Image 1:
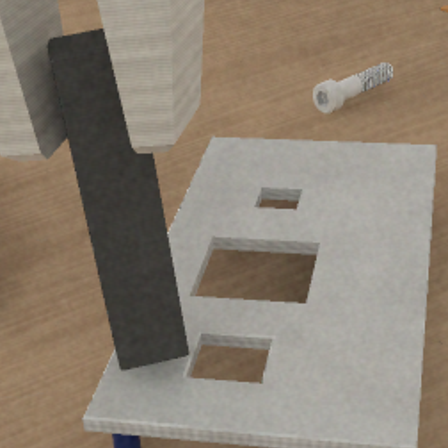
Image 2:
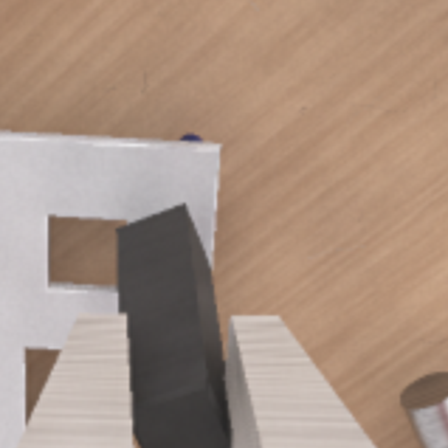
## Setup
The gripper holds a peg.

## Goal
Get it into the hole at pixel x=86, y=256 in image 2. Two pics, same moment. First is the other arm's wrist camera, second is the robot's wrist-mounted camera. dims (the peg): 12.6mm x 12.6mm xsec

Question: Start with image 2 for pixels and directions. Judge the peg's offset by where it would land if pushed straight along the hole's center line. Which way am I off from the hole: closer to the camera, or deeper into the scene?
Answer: Closer to the camera.
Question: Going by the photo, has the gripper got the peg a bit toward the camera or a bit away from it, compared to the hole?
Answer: A bit toward the camera, 7.1 mm.
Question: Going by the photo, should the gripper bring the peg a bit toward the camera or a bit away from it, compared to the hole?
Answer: A bit away from the camera, 7.1 mm.
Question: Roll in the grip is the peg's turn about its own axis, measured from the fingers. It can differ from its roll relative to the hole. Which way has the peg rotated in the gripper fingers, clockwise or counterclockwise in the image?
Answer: Counterclockwise
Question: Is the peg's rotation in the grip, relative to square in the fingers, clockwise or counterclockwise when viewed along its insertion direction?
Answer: Counterclockwise
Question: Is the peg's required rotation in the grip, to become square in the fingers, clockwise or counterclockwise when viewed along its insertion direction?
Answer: Clockwise
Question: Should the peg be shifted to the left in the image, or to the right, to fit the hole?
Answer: It should be shifted to the left.
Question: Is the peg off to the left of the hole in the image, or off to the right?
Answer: It's off to the right.
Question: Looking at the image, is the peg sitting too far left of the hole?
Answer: No
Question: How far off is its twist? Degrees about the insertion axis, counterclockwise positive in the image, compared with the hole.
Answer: +23
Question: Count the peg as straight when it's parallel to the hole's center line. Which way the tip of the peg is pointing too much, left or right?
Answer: It points too much to the left.
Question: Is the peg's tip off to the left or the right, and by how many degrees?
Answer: The left, 7°
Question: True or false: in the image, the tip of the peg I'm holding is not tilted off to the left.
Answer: False
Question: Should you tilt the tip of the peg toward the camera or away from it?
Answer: away
